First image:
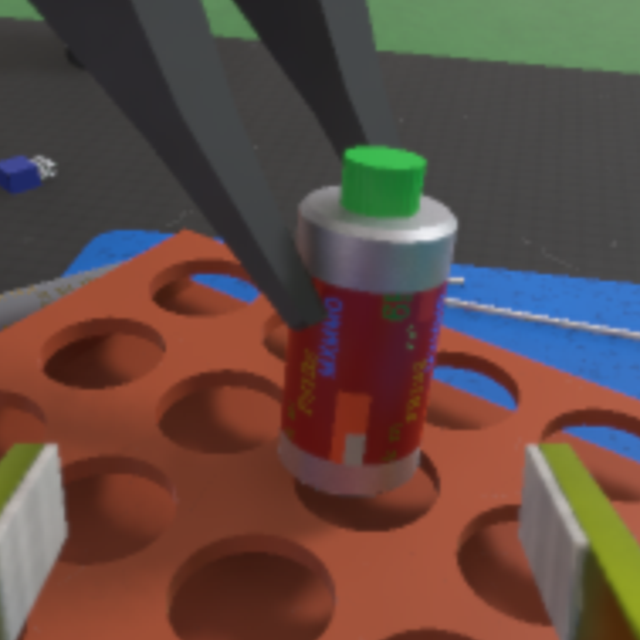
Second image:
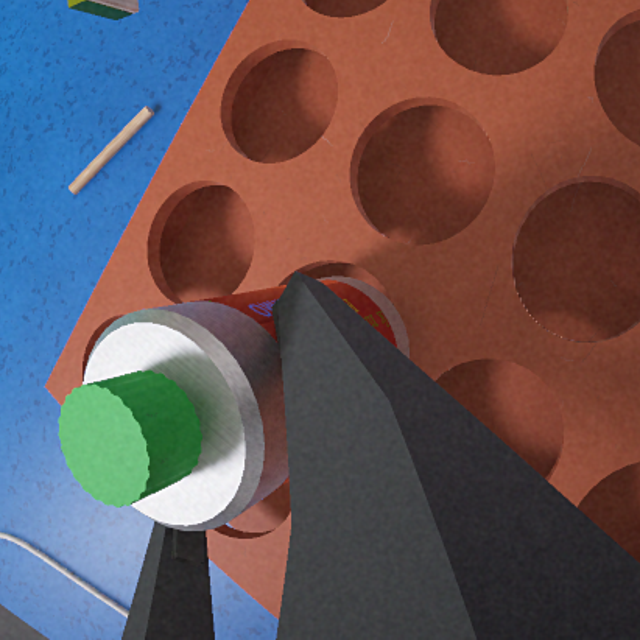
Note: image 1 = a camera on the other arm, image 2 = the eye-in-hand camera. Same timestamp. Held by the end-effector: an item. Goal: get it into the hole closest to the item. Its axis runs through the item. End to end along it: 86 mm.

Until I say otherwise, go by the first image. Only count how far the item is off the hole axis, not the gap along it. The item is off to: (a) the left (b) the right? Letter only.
a
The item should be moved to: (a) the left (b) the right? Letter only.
b
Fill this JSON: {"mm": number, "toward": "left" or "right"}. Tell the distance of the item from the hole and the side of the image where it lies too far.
{"mm": 5.7, "toward": "left"}
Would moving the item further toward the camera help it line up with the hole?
Yes
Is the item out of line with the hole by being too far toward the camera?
No
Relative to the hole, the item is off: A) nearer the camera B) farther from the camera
B
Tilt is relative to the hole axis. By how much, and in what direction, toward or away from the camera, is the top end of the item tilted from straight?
9° away from the camera
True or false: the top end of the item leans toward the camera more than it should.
False
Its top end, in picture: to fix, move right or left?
left
